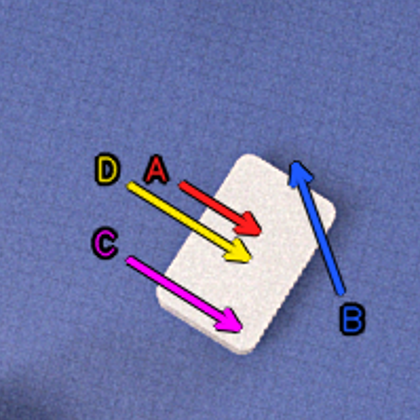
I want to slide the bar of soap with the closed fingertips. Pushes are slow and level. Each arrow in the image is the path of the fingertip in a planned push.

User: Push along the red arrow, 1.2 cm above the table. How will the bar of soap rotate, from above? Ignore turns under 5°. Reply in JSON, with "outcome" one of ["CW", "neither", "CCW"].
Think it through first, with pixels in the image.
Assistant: The push goes from (182, 185) to (256, 231).
In the image, it goes mostly right.
The center of mass is at (245, 255).
The push's line passes above the center of mass.
Pushing right, above the center of mass, turns it clockwise.
Answer: {"outcome": "CW"}
